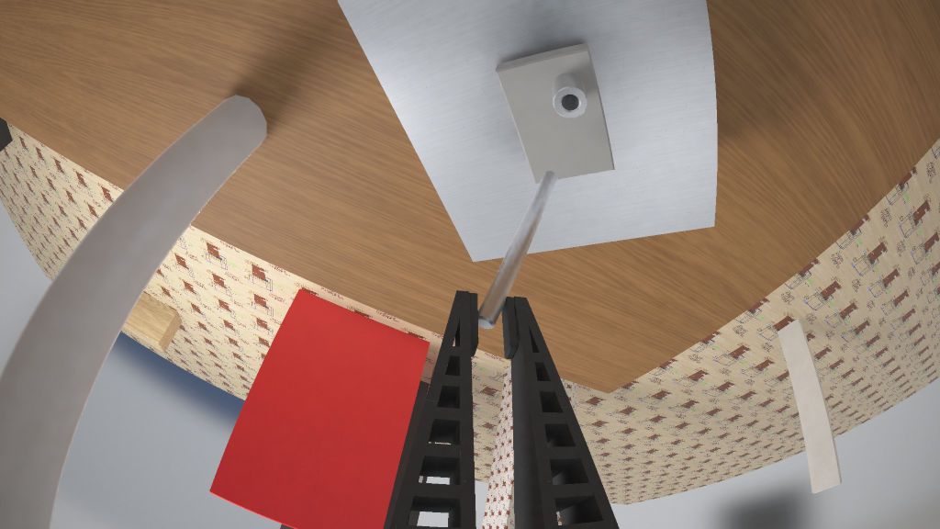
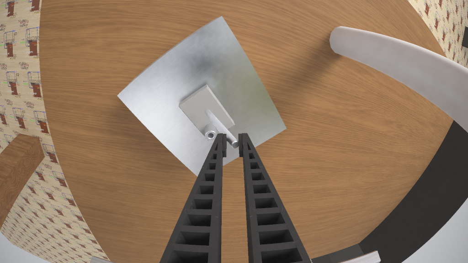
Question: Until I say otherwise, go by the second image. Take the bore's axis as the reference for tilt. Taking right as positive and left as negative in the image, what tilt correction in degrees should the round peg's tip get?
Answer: 13°
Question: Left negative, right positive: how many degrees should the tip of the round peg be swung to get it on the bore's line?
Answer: 13°
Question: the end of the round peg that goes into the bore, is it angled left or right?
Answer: left
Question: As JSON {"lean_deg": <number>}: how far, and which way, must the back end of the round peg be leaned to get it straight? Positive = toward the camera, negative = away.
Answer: {"lean_deg": -6}
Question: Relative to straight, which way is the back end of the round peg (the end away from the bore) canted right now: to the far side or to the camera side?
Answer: Camera side
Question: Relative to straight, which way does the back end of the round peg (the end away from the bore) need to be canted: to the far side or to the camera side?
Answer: Far side
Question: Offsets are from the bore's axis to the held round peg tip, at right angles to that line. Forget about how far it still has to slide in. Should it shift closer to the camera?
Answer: No
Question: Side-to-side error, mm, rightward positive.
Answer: -1 mm
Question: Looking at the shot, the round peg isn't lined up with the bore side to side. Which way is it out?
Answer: Left
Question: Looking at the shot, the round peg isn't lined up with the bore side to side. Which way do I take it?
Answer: Right
